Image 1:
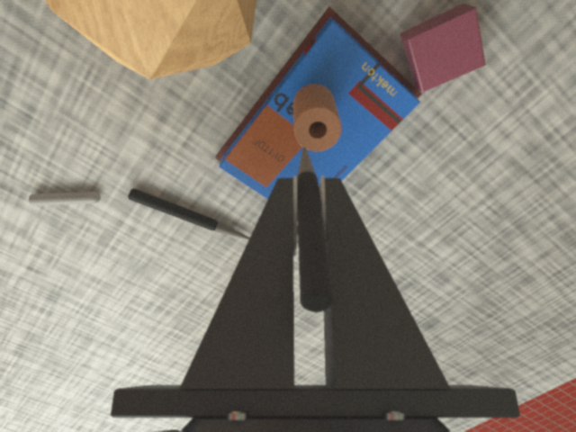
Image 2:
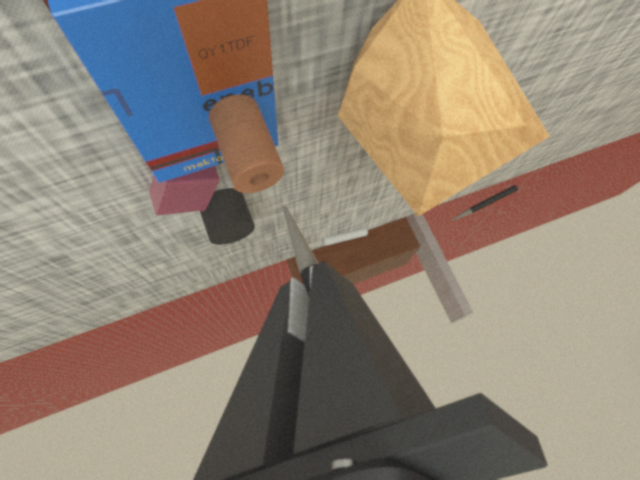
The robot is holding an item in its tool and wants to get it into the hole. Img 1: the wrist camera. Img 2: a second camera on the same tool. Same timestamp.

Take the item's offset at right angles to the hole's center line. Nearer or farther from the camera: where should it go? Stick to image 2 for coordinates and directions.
farther
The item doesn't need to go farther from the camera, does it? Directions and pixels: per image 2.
Yes, it does.
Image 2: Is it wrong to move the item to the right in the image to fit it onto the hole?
Yes
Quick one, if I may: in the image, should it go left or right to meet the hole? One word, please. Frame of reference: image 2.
left
